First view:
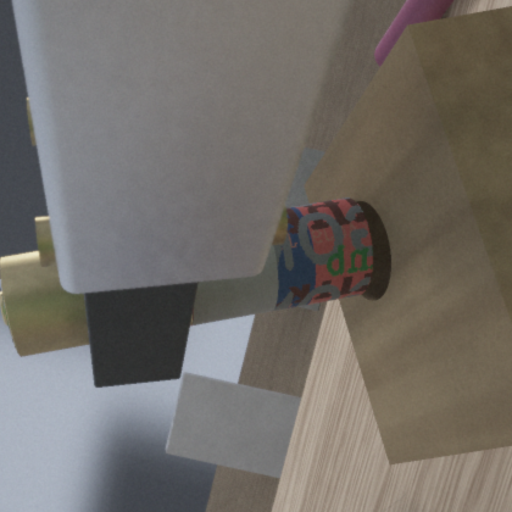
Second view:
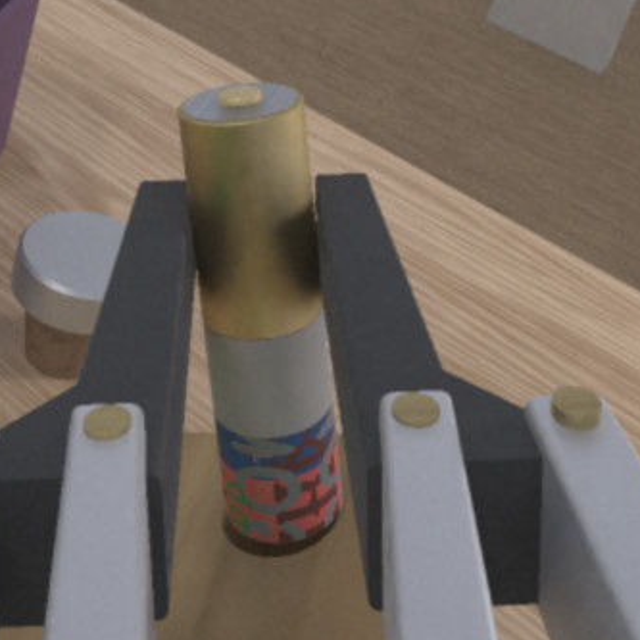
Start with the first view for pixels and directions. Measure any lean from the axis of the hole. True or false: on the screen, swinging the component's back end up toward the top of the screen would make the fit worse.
True
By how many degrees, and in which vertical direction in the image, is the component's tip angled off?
2° down
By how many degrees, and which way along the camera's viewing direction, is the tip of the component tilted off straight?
3° toward the camera
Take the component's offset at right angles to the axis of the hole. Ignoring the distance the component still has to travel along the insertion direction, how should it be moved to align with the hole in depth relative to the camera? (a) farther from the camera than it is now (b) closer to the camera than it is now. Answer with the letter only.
a
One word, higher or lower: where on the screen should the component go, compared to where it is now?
lower
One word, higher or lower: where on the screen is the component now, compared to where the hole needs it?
higher
